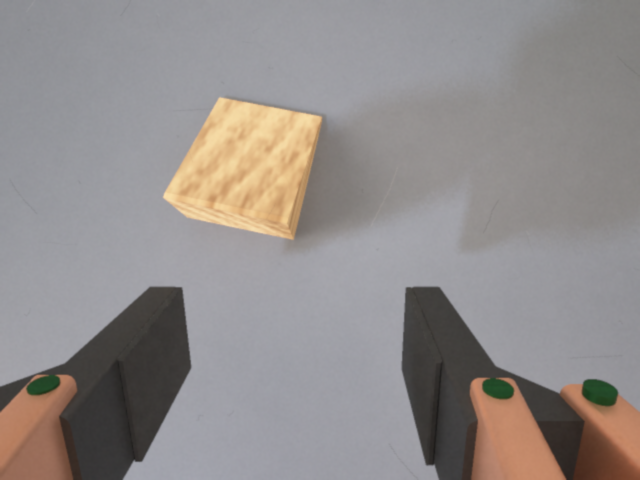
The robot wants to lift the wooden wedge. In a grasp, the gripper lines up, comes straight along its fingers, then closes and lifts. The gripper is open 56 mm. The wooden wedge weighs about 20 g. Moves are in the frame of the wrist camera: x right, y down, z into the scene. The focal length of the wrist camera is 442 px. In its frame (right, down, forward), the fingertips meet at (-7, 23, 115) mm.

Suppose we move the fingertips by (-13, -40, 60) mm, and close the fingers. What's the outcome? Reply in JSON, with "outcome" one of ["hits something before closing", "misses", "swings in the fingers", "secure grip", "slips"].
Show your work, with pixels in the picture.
Open fingertips: (200, 197) and (342, 196)
Their height above the table: 4 mm
Way in: a finger hits the wooden wedge at (180, 201).
Answer: {"outcome": "hits something before closing"}

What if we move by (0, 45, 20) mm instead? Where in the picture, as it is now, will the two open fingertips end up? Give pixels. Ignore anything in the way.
(206, 464) and (390, 466)

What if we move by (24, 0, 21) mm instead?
(284, 314) and (468, 315)

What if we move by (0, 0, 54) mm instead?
(229, 300) and (376, 300)

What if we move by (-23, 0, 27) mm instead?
(142, 311) and (315, 311)

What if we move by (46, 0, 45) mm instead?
(350, 303) and (506, 303)

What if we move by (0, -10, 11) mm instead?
(199, 286) and (395, 286)

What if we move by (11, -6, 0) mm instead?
(228, 306) and (444, 307)
